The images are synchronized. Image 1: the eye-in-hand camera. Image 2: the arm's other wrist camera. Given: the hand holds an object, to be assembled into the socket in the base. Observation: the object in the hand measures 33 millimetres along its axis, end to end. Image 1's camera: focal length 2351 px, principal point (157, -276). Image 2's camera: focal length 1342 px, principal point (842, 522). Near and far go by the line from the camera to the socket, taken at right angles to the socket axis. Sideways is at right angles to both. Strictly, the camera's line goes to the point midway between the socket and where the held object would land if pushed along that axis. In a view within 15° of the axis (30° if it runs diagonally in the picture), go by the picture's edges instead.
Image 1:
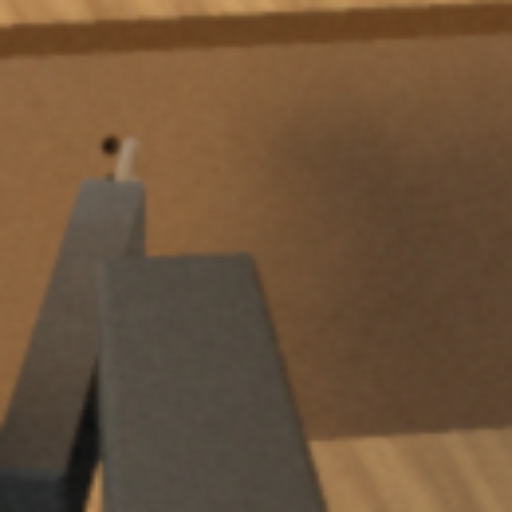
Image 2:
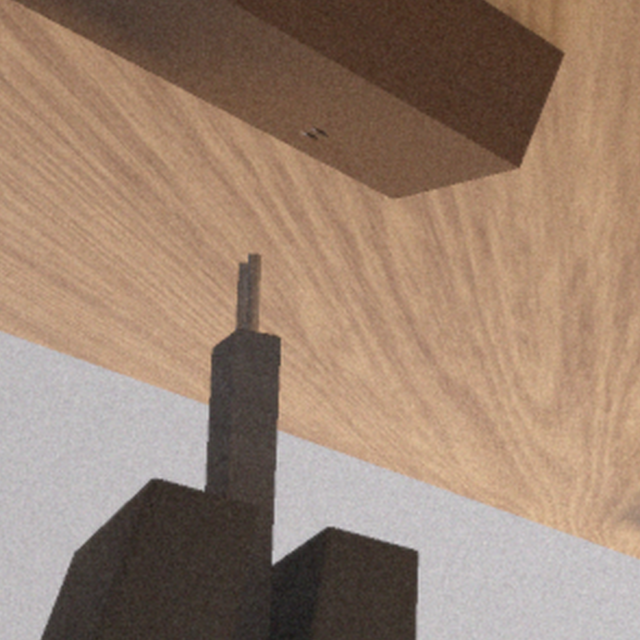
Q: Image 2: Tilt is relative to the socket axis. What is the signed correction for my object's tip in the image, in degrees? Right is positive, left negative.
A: 17°
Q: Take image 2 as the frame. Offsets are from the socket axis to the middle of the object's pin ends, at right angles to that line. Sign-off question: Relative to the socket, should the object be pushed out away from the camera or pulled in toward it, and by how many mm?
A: In toward the camera, 3 mm
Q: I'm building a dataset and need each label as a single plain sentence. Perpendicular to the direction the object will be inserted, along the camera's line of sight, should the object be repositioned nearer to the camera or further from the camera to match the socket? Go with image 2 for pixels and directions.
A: It should be repositioned nearer to the camera.
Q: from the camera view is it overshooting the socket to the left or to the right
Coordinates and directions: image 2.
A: to the left
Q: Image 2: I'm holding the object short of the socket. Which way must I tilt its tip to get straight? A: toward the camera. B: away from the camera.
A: A
